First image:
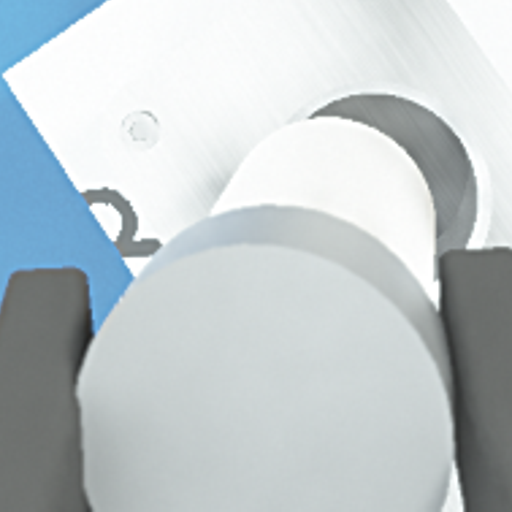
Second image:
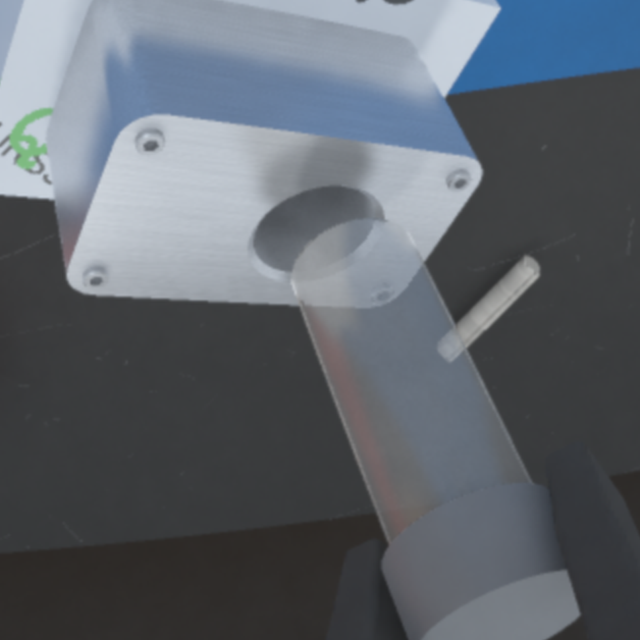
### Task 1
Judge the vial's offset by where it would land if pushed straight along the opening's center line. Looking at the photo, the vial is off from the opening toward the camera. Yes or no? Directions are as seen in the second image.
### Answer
Yes

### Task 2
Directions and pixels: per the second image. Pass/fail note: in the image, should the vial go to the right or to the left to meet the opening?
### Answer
To the left

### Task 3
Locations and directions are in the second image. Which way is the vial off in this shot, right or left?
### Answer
It's off to the right.

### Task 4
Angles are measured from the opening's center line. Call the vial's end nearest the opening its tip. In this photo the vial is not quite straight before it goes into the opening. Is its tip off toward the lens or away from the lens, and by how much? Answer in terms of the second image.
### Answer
Away from the lens, 5°

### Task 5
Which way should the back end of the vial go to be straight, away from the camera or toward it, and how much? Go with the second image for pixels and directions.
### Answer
Away from the camera, 5 degrees.

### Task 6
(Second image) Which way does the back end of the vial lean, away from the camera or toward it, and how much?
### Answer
Toward the camera, 5 degrees.
